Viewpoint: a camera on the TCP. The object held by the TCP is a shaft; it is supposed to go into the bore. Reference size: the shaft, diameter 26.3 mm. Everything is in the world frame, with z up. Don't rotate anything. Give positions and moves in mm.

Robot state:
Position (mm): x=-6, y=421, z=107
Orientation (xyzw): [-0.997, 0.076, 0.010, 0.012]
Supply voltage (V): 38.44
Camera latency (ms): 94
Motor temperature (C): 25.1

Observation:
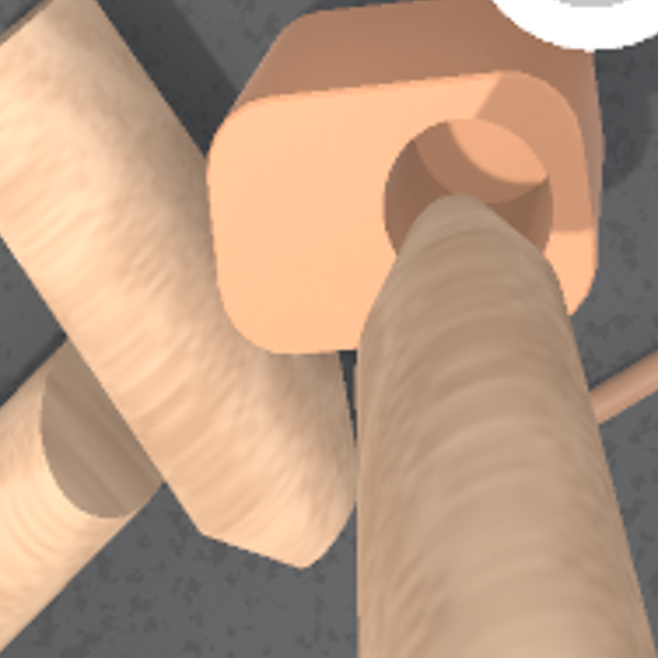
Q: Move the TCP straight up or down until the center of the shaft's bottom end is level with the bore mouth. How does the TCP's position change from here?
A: x=0, y=0, z=-12

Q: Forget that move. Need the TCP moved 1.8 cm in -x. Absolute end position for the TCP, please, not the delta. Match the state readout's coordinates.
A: x=-24, y=421, z=107
